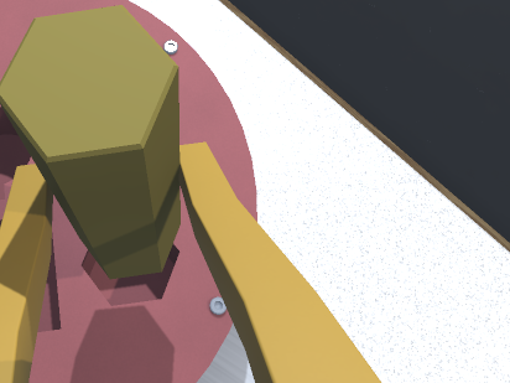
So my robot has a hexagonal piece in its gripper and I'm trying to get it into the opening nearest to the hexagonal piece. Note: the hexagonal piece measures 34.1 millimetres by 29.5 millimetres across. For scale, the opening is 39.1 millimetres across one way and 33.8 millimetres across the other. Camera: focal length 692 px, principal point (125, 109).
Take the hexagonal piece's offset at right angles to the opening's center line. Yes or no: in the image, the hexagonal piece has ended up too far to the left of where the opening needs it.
No
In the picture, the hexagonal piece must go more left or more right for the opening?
More left
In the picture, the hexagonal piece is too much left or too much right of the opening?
Too much right
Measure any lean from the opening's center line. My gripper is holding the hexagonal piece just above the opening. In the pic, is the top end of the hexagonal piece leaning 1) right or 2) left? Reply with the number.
2
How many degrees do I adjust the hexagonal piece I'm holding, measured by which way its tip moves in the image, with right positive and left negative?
-3°
